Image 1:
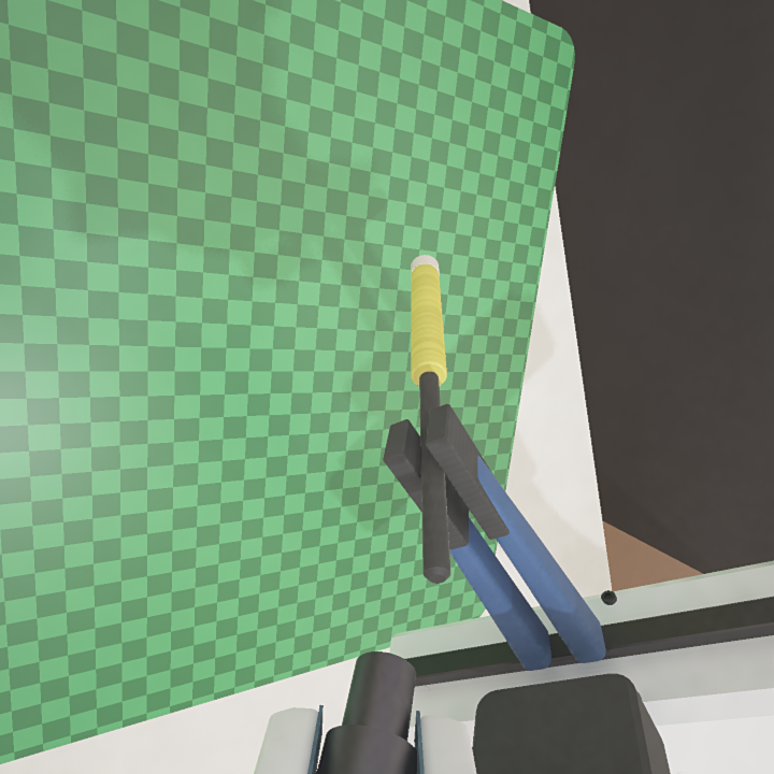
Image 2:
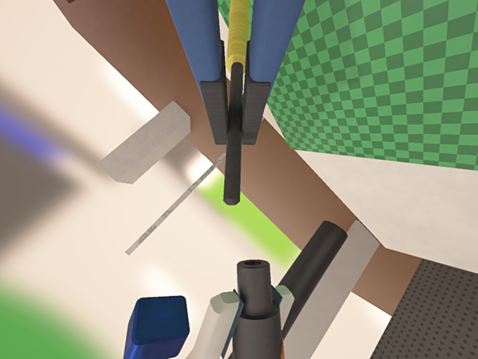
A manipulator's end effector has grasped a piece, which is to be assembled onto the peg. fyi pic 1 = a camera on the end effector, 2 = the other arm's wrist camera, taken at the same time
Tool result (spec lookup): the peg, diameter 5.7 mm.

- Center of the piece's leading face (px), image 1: (386, 667)
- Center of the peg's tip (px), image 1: (437, 579)
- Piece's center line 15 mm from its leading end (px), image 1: (368, 764)
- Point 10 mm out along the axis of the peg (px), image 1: (439, 628)
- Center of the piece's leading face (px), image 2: (253, 262)
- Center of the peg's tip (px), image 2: (231, 204)
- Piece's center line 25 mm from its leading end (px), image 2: (257, 353)
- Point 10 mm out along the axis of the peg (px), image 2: (230, 236)
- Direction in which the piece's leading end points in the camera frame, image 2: [-0.04, -0.98, 0.20]
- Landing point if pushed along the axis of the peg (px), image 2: (253, 208)
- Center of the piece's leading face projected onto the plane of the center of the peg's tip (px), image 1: (389, 574)
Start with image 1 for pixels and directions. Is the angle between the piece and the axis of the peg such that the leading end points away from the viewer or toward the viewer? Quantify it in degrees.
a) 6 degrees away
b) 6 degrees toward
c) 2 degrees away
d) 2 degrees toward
a
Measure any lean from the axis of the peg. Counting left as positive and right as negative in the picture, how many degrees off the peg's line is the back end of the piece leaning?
8°
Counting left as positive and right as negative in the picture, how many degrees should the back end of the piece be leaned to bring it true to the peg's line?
-8°
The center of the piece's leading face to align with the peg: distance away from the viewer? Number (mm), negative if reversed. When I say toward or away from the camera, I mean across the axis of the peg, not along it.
1.5
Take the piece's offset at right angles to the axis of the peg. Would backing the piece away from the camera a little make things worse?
No
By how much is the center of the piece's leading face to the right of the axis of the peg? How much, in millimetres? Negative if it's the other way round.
-9.7
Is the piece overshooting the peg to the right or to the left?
left
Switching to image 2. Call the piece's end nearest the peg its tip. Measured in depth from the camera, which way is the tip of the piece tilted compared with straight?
Toward the camera
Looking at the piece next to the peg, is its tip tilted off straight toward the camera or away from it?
Its tip is tilted off toward the camera.
